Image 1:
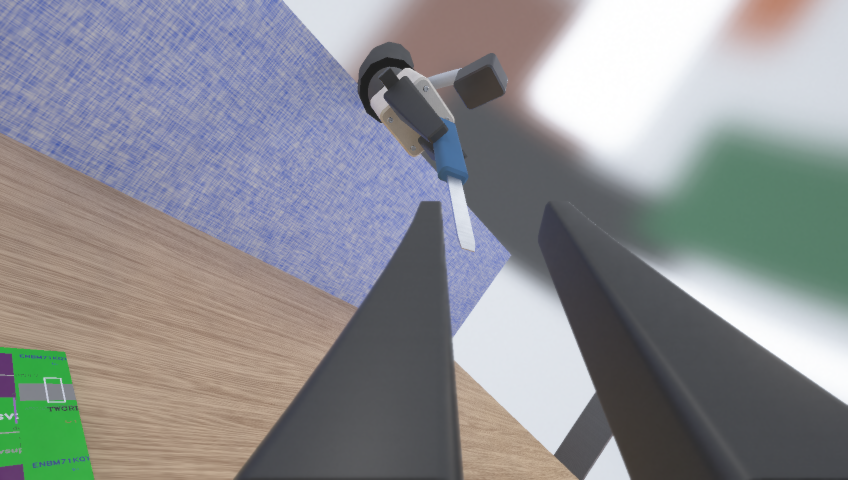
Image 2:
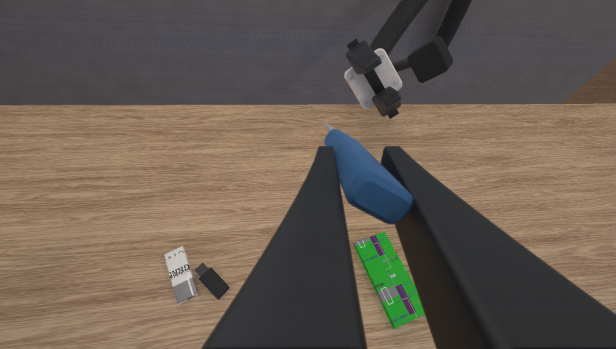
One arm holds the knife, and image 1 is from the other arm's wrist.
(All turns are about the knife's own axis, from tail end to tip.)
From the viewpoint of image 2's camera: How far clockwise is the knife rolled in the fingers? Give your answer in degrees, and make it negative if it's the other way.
30

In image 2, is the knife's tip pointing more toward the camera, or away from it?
Away

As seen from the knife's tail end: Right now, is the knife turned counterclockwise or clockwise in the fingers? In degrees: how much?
Clockwise, 30°

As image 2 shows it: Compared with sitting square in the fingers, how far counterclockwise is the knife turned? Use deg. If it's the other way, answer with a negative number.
-30

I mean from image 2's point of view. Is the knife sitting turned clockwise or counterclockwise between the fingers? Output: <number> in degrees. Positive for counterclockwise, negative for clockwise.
-30
